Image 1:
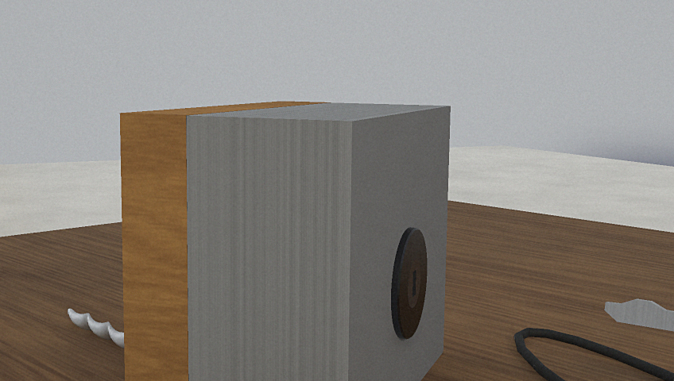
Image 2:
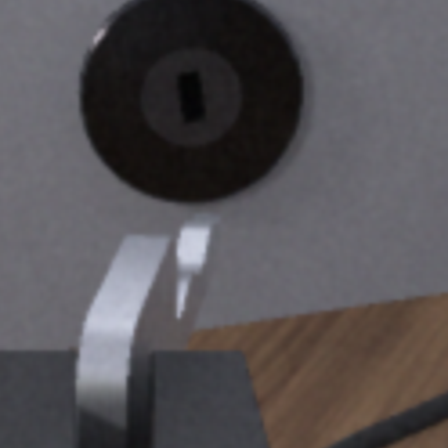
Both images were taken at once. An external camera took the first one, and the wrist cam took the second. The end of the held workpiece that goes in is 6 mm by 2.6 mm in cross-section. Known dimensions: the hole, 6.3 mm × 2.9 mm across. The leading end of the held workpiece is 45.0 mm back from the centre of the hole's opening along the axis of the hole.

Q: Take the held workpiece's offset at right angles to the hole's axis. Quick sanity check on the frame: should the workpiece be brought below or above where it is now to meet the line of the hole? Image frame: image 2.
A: Above

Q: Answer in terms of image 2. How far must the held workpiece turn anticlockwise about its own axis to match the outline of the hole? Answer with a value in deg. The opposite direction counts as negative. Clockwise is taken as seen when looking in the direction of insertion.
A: 9

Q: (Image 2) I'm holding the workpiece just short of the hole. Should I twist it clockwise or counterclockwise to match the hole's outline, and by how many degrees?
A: Counterclockwise, 9 degrees.

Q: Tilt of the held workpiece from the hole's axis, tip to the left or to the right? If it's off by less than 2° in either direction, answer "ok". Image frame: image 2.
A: right

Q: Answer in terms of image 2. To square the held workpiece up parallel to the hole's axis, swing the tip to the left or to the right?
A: left

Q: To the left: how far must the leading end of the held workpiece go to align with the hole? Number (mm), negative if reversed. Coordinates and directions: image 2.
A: 0.1

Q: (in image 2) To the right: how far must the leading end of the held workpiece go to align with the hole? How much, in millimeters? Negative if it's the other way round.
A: -0.1

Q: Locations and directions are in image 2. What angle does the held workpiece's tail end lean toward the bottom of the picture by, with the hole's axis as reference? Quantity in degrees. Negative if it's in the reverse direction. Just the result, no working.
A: 3
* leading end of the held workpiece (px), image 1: (606, 305)
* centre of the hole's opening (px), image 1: (414, 283)
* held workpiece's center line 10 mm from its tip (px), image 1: (652, 313)
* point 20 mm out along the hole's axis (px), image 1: (496, 291)
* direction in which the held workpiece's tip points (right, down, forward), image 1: [-0.86, -0.10, 0.49]
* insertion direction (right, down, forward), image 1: [-0.94, -0.06, 0.33]
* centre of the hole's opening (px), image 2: (191, 97)
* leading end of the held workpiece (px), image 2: (208, 222)
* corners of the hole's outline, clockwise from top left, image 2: (175, 73), (199, 70), (207, 120), (183, 124)
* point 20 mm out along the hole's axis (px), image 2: (197, 143)
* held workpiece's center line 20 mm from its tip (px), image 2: (178, 301)
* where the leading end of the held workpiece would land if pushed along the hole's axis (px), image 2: (192, 105)
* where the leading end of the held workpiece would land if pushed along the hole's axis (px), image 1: (413, 287)

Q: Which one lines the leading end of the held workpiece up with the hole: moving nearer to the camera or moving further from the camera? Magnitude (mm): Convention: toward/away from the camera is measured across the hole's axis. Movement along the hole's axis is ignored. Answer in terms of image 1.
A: nearer, 0.2 mm
